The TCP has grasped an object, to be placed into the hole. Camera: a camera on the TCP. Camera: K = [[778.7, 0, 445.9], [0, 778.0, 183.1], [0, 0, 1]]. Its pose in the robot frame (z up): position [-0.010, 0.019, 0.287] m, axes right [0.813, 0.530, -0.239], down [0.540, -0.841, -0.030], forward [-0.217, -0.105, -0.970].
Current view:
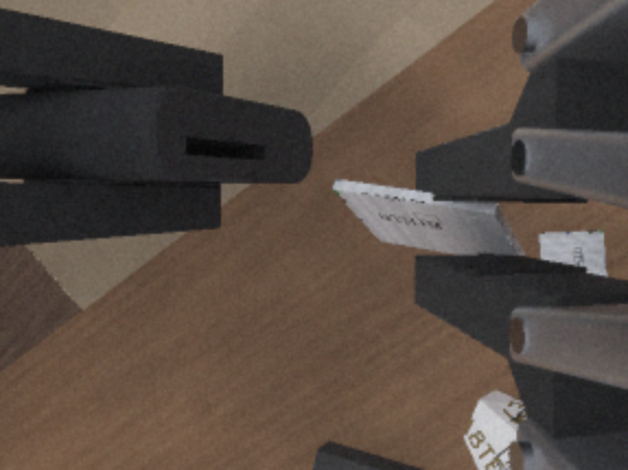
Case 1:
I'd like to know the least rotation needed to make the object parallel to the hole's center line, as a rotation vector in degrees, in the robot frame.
[-3, 3, 7]
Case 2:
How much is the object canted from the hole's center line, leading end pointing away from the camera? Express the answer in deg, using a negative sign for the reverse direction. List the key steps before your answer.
Leading end at [358, 211]
30 mm back along its center line: [501, 235]
If it were straight, that would be at [506, 214]
The difference has a component of 3.0 px closer to the camera
At about 1.46 px/mm, that's 3.0 / 1.46 = 2.1 mm
Its back end leans asin(2.1 / 30) = 4° that way, so its leading end points farther from the camera
=> 4
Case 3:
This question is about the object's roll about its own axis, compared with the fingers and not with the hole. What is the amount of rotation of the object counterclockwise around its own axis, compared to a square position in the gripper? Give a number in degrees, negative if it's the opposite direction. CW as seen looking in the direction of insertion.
-27
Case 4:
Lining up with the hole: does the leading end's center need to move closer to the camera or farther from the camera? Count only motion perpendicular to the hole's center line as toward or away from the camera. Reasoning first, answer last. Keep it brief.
Leading end at [358, 211], hole at [229, 149]
Gap along the axis ≈ 19.1 mm
Pushed straight in, it lands at [274, 210]
Its miss has a component of 44.9 px farther from the camera
Scale that way ≈ 2.89 px/mm
Offset = 44.9 / 2.89 = 15.5 mm
=> Closer
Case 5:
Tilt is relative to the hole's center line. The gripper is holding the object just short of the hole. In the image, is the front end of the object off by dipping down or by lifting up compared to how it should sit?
up
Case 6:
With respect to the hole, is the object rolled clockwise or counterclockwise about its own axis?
Clockwise
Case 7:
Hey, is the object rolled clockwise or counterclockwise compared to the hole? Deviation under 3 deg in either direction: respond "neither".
Clockwise
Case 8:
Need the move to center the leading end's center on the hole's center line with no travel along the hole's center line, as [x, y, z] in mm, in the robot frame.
[-7.3, 8.8, 15.8]
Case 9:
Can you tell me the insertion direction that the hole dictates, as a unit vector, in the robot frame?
[-0.84, -0.53, -0.10]
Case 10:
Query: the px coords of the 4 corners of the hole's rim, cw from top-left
[186, 136], [266, 145], [266, 160], [186, 154]
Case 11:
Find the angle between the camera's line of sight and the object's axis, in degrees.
61 deg
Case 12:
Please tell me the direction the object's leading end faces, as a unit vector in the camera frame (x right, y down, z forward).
[-0.91, -0.13, 0.39]
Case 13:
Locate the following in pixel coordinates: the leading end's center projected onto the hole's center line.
[321, 148]
